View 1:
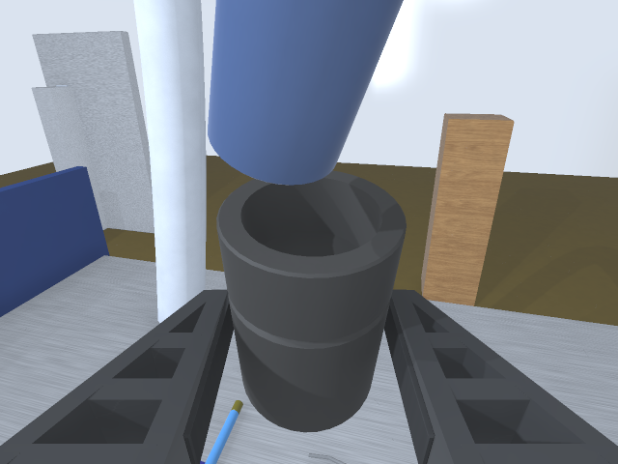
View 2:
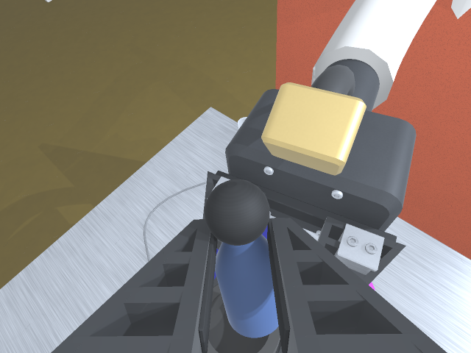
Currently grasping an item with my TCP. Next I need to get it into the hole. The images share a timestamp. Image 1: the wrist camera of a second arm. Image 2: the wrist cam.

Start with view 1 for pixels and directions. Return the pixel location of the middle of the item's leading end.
(274, 142)
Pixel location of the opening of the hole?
(311, 210)
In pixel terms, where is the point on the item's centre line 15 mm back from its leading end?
(301, 29)
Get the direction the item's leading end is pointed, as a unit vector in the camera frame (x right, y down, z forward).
[-0.26, 0.63, 0.73]
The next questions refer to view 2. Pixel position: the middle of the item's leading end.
(255, 310)
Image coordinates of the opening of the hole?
(237, 320)
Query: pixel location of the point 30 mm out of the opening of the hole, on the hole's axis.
(235, 287)
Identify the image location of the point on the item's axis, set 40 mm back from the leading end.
(236, 209)
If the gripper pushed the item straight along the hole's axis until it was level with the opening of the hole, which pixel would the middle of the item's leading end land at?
(254, 322)
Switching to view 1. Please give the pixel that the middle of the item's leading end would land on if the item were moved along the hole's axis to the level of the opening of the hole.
(278, 218)
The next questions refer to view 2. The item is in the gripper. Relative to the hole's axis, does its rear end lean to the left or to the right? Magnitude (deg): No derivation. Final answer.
left, 8 degrees
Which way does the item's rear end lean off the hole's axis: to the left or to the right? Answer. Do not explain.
left
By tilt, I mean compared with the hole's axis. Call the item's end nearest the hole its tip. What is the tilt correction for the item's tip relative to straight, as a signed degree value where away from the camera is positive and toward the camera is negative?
+17°
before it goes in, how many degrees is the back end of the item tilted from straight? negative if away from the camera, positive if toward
-17°
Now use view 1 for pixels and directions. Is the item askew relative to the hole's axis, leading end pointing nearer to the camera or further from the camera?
further
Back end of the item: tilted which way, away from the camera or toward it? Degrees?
Toward the camera, 12°
